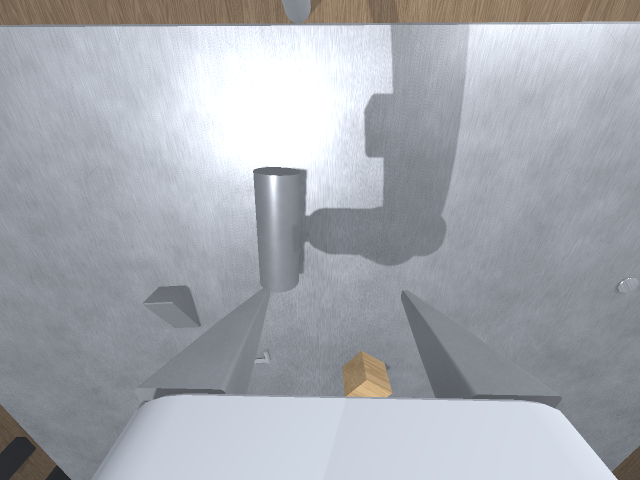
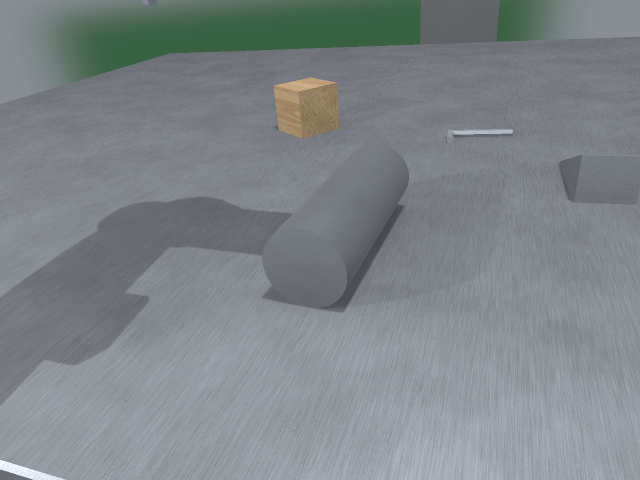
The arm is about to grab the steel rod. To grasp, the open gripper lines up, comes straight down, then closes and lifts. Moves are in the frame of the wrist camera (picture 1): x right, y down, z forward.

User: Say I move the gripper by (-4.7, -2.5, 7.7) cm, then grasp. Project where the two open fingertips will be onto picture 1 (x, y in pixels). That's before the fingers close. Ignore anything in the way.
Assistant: (234, 243) and (319, 245)

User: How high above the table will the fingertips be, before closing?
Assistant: 5.0 cm

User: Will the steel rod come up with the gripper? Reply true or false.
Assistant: false

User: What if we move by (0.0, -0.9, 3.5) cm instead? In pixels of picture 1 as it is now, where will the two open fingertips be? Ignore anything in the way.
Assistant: (279, 268) and (385, 270)

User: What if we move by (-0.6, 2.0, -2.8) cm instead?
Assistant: (243, 348) and (408, 351)
